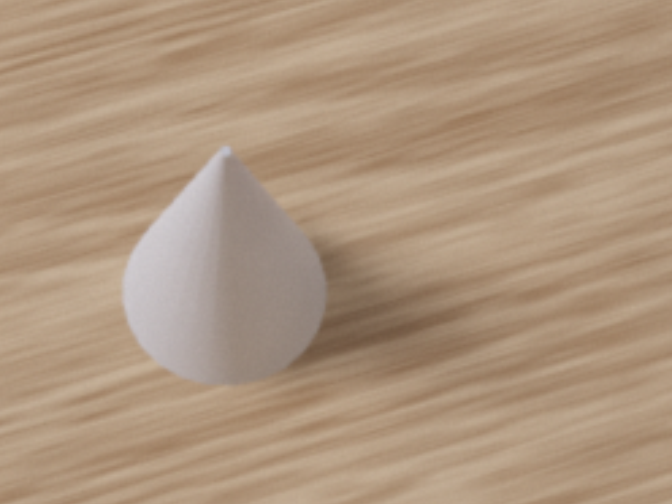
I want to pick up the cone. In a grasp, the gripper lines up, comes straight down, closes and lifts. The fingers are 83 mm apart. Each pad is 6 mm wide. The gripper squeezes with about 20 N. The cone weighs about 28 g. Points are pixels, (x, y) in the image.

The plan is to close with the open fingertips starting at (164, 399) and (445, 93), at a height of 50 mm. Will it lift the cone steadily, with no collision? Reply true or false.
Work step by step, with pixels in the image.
Way in: clear.
Between the pads: nothing. They close 11 mm to the side of it.
Answer: false
